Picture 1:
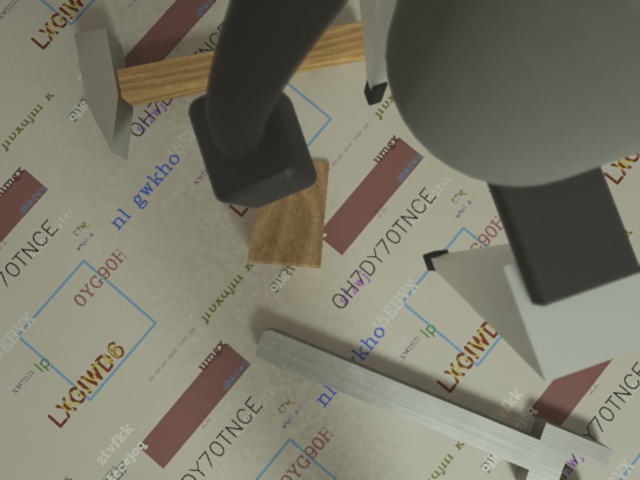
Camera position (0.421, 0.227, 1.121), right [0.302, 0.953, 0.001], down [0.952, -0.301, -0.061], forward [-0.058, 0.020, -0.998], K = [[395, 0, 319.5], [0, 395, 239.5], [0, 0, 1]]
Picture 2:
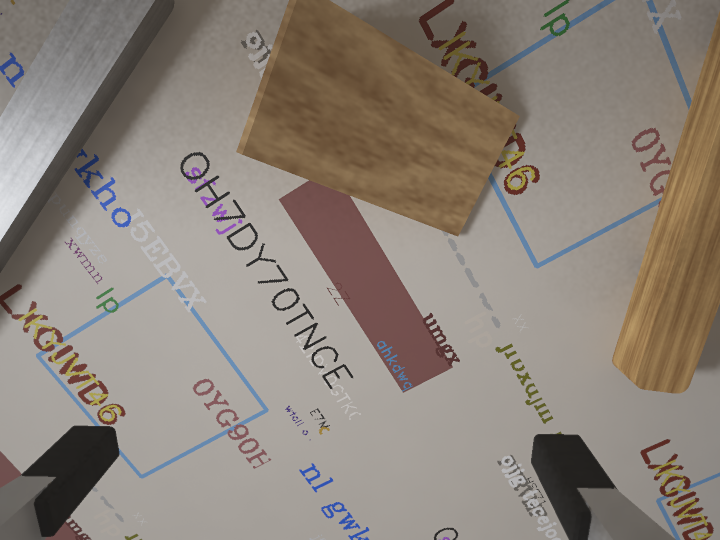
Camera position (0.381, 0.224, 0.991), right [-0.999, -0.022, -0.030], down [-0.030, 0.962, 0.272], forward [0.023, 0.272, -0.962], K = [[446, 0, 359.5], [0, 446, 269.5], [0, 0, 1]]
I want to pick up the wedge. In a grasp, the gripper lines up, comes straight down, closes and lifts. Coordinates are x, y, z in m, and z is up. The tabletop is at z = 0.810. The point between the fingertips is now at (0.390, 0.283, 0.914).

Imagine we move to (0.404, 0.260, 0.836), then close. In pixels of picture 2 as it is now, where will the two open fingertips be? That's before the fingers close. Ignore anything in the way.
(190, 246) and (424, 247)

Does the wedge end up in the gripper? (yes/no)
no
